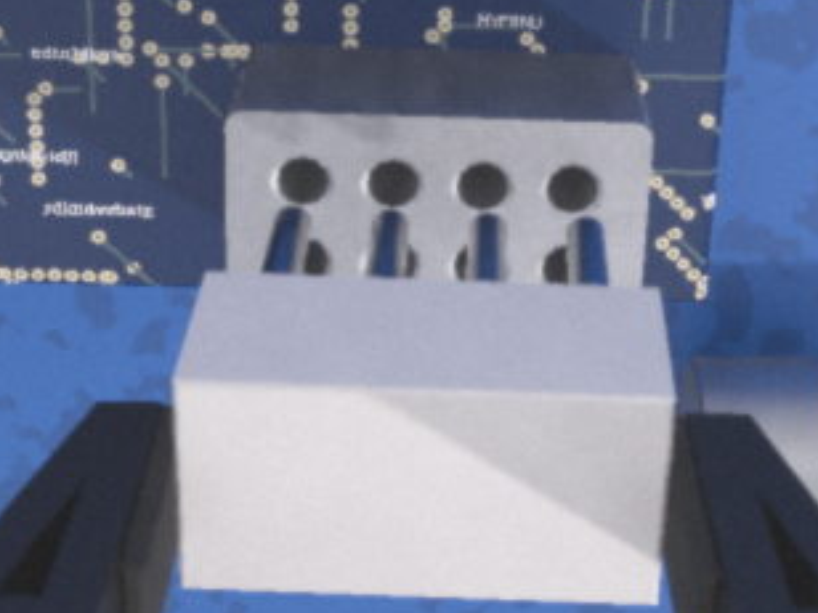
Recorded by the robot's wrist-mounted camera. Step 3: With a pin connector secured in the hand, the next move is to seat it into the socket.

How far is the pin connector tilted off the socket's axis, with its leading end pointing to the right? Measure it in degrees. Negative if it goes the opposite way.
1
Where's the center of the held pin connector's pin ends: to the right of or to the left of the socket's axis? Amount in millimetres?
Right, 0.2 mm
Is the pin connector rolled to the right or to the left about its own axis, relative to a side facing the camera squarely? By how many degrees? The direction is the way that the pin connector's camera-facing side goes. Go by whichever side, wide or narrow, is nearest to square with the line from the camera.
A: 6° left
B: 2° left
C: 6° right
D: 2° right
B
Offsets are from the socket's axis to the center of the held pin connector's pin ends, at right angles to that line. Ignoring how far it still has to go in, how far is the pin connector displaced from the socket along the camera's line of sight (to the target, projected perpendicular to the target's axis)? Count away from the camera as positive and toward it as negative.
-2.2 mm
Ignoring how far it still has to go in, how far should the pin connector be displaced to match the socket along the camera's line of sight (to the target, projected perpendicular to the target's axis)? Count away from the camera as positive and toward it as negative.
+2.2 mm
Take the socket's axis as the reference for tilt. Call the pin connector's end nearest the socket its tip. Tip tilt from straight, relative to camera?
2° toward the camera.
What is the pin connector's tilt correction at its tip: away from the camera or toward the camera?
The tip needs 2° away from the camera.
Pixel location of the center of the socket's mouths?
[436, 228]
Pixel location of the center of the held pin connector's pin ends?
[438, 270]
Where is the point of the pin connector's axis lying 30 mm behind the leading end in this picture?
[421, 496]
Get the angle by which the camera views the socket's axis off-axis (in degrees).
27°
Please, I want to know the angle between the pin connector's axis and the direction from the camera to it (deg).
30°
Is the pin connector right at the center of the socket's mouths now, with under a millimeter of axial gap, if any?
No
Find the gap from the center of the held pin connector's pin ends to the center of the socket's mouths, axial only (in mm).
12.1 mm
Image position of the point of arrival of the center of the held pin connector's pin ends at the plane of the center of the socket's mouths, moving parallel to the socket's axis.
[439, 205]
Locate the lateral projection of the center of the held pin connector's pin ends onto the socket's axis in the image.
[434, 293]
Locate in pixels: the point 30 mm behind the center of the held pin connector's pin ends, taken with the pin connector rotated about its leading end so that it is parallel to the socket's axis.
[431, 482]
